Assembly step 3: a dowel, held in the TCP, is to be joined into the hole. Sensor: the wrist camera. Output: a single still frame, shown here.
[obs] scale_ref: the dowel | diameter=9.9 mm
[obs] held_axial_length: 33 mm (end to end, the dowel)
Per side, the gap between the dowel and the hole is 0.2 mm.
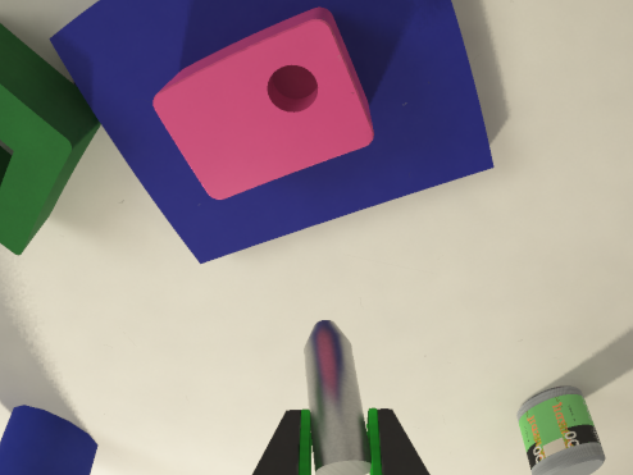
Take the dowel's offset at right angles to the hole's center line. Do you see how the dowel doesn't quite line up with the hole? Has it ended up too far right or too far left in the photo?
It's ended up too far right.
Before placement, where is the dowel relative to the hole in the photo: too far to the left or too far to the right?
It's too far to the right.
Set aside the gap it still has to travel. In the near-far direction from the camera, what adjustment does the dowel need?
Move it nearer the camera.
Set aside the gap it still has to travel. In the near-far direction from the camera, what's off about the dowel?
It's too far from the camera.
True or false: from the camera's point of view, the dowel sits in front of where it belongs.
False
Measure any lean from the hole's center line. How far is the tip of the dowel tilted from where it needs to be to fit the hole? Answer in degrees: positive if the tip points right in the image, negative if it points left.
-6°
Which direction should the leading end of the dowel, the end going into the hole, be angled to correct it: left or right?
right
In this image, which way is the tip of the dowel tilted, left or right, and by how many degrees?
Left, 6 degrees
